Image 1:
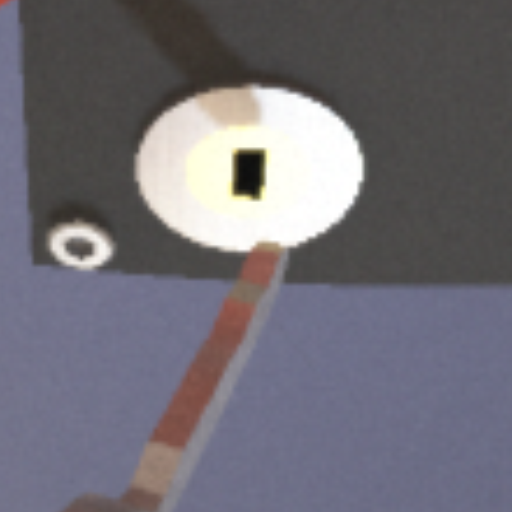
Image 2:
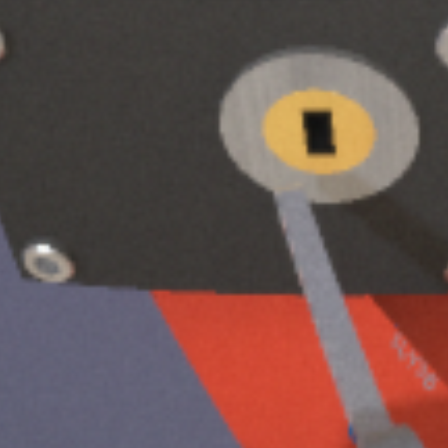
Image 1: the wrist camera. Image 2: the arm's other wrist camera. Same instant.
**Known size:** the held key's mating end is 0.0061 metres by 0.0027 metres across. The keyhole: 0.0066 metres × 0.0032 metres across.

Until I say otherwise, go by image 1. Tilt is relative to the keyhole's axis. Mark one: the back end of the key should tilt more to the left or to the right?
right

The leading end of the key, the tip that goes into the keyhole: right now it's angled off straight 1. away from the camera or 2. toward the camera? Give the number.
1

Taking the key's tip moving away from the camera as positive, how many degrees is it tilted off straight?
2°

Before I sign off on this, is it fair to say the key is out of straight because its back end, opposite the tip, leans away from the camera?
No

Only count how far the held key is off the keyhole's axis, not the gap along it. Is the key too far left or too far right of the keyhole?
right

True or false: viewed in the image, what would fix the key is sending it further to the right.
False
